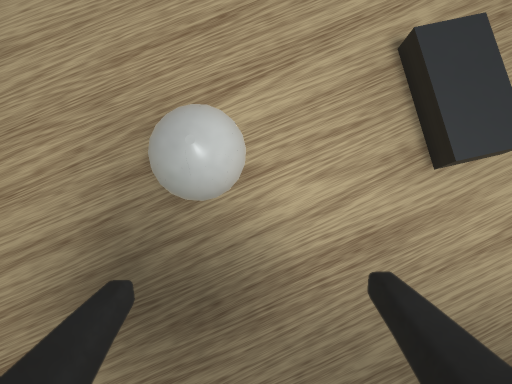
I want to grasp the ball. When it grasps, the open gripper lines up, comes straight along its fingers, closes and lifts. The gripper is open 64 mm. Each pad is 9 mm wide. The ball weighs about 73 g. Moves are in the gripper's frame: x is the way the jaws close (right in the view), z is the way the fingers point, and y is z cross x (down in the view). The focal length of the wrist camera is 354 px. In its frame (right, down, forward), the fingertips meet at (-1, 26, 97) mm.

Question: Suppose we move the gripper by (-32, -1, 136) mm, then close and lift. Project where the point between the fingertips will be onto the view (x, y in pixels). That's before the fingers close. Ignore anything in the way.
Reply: (198, 170)

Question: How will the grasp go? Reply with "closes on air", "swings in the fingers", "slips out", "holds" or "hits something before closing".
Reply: holds

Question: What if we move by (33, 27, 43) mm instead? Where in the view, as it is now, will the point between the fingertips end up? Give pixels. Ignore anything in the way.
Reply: (331, 285)

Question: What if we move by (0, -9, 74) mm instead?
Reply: (248, 182)

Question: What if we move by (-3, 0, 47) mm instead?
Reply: (241, 222)
